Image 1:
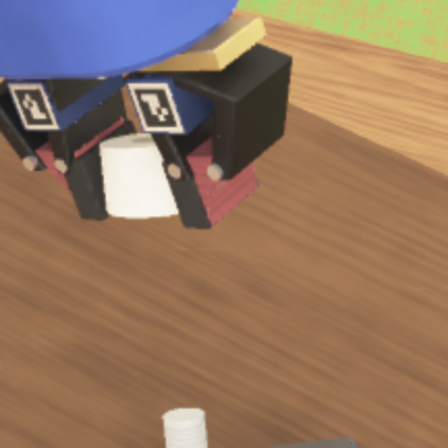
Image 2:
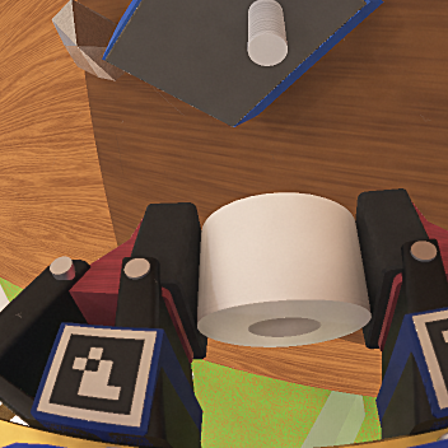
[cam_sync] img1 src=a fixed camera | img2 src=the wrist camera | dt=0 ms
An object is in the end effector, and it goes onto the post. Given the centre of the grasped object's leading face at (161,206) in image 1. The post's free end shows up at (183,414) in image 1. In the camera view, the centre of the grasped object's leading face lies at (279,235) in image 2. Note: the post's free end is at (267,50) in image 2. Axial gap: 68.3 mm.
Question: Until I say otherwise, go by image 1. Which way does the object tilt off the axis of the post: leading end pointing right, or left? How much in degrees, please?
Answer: 0°
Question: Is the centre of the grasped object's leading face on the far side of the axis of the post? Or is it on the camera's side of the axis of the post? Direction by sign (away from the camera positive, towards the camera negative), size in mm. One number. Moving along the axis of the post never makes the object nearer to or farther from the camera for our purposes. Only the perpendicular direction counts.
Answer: 0.0
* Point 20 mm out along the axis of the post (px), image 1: (177,355)
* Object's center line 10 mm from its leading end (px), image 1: (157,174)
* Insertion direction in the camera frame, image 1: [0.10, 0.97, 0.24]
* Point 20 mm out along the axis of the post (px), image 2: (270,89)
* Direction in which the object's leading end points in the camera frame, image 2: [-0.04, -0.74, 0.67]
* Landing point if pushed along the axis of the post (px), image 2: (267,50)
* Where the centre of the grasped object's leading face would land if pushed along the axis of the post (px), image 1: (183,414)
